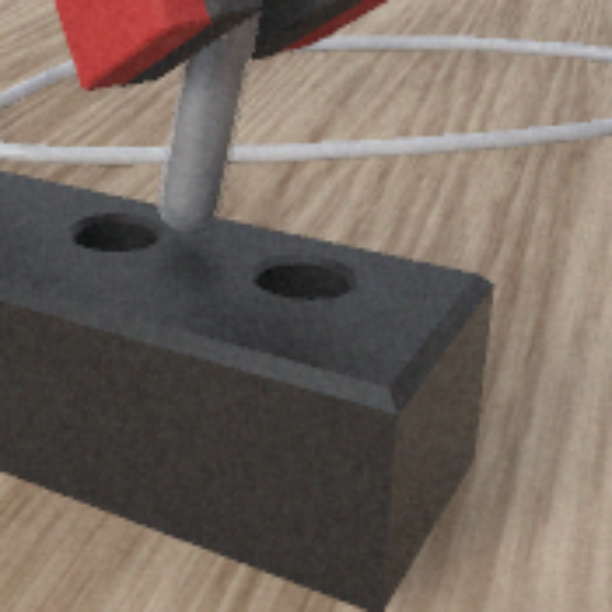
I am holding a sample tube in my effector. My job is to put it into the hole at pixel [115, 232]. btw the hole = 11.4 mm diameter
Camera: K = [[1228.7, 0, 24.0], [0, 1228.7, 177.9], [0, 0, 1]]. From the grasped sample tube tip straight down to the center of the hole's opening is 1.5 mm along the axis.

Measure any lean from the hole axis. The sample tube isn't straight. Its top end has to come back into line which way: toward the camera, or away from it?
toward

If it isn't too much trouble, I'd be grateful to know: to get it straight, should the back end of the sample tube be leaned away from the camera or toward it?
Toward

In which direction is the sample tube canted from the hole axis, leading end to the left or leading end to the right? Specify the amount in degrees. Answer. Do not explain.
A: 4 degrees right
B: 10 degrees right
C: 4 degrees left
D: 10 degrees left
D

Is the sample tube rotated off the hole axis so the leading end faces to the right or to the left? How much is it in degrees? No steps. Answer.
10 degrees left

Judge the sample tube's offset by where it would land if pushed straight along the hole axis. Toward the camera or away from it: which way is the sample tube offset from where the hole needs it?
Toward

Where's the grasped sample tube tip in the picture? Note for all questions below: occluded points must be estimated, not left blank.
[184, 230]

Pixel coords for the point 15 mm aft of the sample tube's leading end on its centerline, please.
[204, 124]

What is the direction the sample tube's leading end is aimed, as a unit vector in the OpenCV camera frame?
[-0.14, 0.95, 0.27]

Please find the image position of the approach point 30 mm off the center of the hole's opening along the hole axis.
[114, 20]
